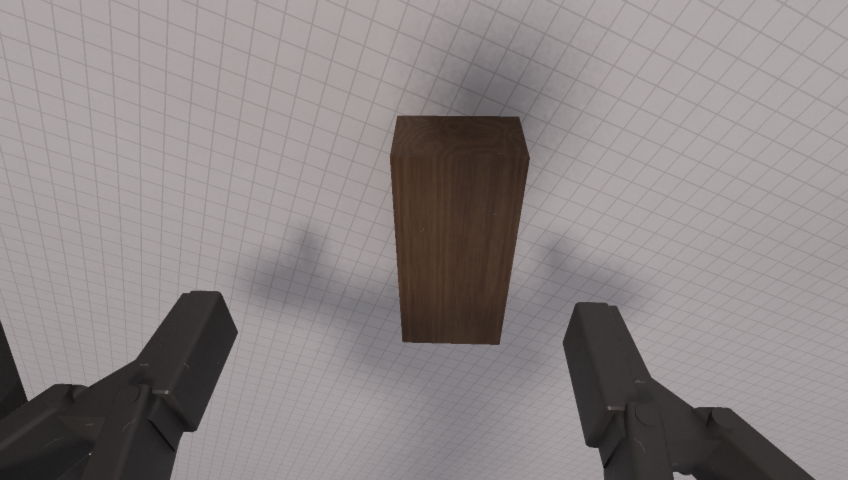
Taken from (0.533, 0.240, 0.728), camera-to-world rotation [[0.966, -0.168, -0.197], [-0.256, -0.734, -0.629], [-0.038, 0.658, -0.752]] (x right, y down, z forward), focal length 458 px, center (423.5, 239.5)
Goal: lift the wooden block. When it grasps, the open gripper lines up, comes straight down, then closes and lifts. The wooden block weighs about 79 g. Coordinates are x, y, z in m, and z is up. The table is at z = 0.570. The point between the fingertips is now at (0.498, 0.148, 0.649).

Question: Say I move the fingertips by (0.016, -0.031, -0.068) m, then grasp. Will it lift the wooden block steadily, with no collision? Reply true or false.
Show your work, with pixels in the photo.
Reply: Open fingertips: (360, 227) and (579, 232)
Their height above the table: 0.011 m
Way in: clear.
The fingers overlap it by 0.018 m from their tips.
Width at the pads: 0.044 m
Once gripped, the pads press on it head-on.
Weight: about 79 g
Center of mass: (453, 242), 0.004 m horizontally from the middle of where it's gripped
The pads can hold that.
Answer: true

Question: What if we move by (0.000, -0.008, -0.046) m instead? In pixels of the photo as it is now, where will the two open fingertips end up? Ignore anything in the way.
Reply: (287, 225) and (543, 232)

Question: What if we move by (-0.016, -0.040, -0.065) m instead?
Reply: (300, 260) and (507, 265)

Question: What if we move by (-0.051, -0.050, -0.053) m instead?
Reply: (231, 308) and (433, 314)
